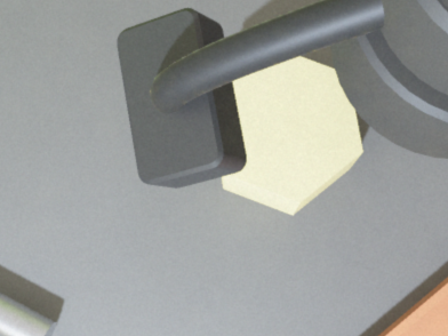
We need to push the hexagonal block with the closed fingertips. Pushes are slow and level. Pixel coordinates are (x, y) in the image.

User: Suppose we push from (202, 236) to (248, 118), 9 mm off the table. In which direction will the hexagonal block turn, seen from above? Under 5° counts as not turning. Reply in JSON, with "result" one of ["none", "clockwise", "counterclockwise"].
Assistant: {"result": "clockwise"}
